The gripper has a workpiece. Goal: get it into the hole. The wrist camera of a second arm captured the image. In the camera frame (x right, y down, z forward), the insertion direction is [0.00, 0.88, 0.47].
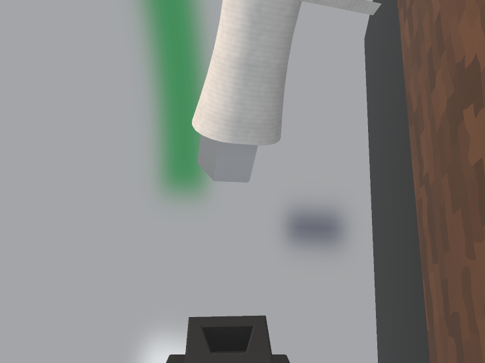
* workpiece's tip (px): [227, 173]
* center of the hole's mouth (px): [228, 338]
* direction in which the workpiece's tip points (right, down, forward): [-0.17, 0.83, 0.53]
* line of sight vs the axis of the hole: 39°
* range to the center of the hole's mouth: 6.5 cm
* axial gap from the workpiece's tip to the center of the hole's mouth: 29.8 mm
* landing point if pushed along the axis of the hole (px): [227, 313]
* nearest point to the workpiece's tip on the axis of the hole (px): [228, 191]
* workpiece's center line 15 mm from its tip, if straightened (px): [228, 69]
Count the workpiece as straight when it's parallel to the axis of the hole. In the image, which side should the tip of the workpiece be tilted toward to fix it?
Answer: Right
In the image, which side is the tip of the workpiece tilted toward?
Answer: Left
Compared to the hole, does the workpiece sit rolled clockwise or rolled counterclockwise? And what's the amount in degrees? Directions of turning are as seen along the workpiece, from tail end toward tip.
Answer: counterclockwise, 11°
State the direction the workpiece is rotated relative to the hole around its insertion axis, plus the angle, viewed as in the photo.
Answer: counterclockwise, 11°
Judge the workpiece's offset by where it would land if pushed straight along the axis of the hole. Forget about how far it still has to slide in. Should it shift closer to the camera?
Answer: Yes
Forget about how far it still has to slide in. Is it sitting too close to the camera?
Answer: No
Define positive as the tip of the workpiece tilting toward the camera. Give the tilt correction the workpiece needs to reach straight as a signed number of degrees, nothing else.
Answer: 4
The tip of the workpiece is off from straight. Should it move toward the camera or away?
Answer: toward
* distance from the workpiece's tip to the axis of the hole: 5.7 mm
